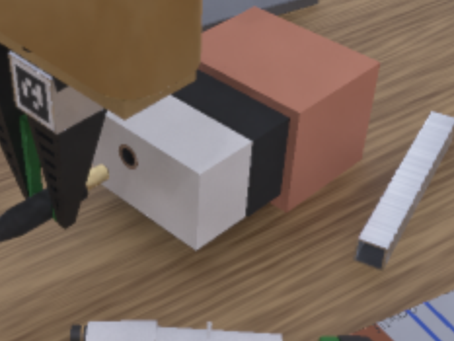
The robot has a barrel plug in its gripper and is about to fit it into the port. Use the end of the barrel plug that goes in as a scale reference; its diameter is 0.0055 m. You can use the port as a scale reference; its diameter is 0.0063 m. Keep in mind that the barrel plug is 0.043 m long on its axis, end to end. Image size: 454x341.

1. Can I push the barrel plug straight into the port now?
Yes. It's lined up and straight, so push it straight in.
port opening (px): (128,156)
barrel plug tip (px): (105,171)
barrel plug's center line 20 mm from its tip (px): (56,199)
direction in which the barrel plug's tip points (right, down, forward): [0.75, -0.42, 0.50]
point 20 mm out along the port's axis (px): (81,184)
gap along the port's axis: 10.0 mm
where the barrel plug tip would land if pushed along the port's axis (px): (128,157)
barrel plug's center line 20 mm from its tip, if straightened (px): (56,199)
